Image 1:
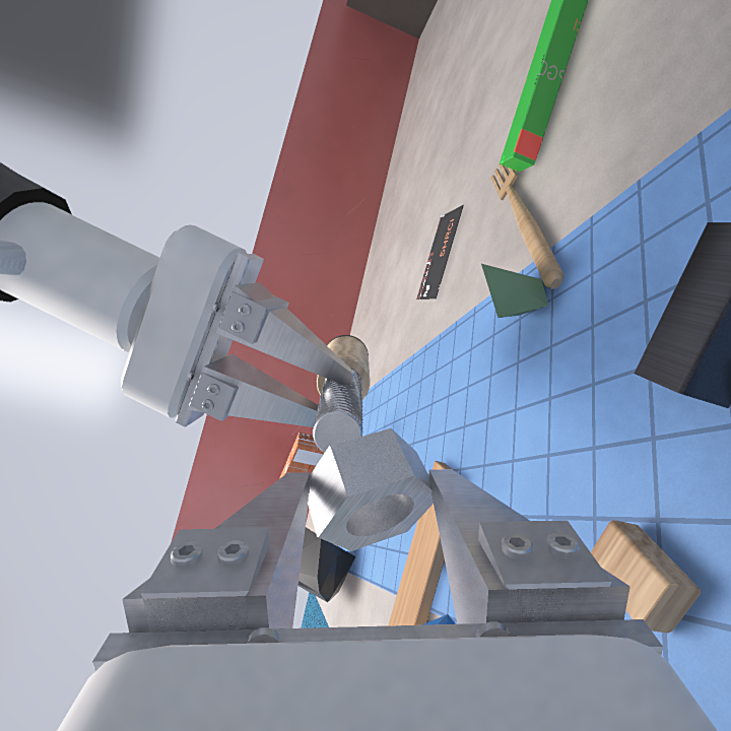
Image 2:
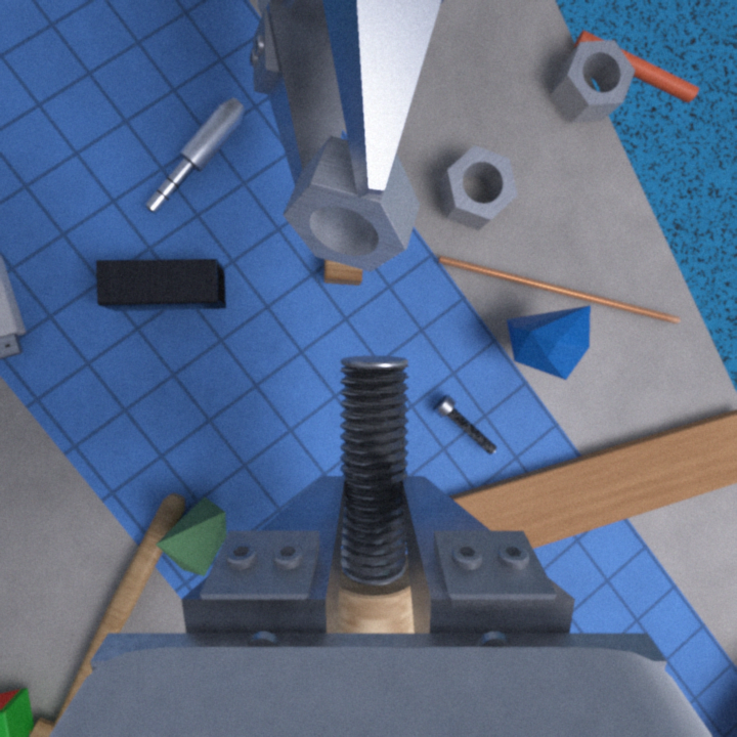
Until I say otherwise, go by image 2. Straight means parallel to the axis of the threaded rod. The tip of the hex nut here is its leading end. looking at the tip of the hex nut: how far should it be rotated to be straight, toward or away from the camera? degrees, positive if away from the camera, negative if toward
+29°

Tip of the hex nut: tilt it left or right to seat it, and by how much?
Right by 16°

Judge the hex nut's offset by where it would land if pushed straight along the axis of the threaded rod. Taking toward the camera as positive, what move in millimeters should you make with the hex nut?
6 mm

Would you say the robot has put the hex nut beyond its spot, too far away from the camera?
Yes

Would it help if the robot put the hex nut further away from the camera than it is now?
No

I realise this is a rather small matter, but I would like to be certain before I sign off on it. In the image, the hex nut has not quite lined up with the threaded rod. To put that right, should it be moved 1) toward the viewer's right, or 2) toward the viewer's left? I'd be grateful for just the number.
1
